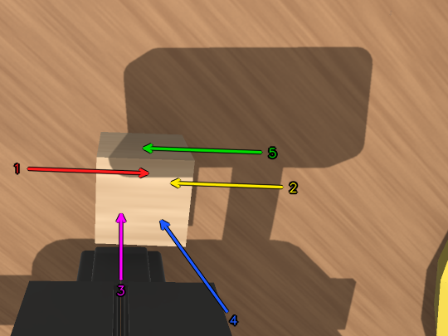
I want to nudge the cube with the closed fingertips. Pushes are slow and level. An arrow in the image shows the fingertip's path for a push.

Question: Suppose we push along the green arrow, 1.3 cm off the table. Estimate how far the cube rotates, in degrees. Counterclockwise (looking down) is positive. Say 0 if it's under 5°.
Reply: 33
